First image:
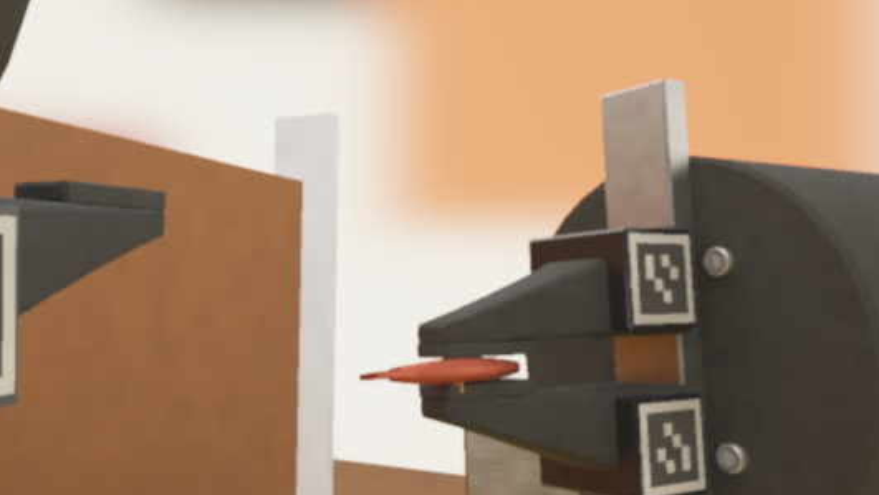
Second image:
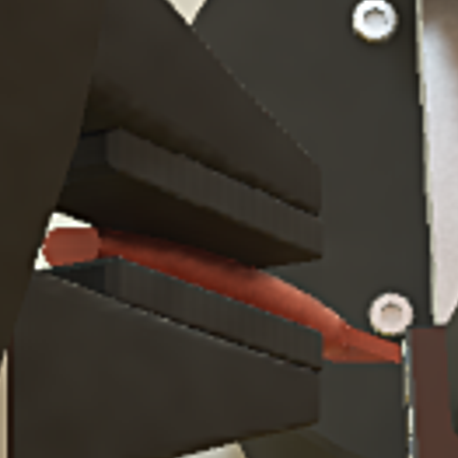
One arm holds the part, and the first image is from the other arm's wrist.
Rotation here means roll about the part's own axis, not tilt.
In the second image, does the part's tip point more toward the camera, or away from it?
away
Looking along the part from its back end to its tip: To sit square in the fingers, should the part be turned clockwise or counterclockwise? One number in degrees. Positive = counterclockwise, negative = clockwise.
7
